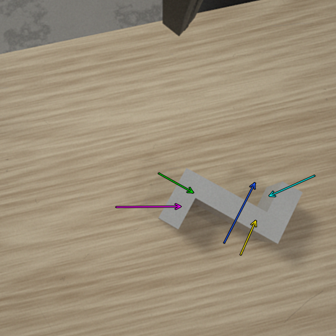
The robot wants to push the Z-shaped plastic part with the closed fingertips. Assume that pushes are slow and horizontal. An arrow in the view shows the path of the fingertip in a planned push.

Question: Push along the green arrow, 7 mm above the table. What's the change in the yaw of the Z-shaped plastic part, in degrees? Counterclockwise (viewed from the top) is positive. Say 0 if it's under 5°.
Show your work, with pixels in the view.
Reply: The push goes from (158, 173) to (192, 192).
In the view, it goes mostly right.
The center of mass is at (226, 206).
The push's line passes through the center of mass.
Pushing right, through the center of mass, slides it with almost no turn.
Answer: 0
